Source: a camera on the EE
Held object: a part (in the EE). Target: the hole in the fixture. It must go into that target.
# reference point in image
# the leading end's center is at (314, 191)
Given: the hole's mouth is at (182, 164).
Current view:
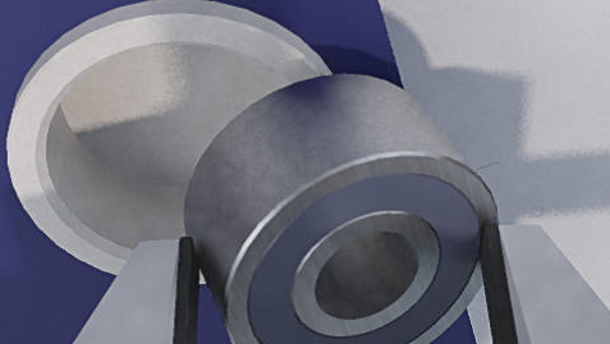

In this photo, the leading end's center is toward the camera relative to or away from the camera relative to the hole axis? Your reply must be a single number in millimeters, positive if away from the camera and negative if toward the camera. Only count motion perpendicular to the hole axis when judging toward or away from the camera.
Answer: 0.8
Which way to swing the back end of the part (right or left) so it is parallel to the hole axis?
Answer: Left
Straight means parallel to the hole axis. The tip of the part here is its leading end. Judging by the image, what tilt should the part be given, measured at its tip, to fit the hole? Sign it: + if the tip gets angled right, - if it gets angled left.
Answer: 16.3°
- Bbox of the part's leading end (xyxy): [183, 75, 436, 294]
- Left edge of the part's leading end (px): (184, 224)
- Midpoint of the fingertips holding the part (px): (338, 247)
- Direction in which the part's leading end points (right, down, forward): [-0.34, -0.54, 0.77]
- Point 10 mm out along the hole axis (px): (181, 221)
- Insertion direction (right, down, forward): [-0.07, -0.59, 0.80]
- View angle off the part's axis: 43.6°
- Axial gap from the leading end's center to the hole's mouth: 5.5 mm
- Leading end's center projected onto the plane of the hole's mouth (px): (310, 161)
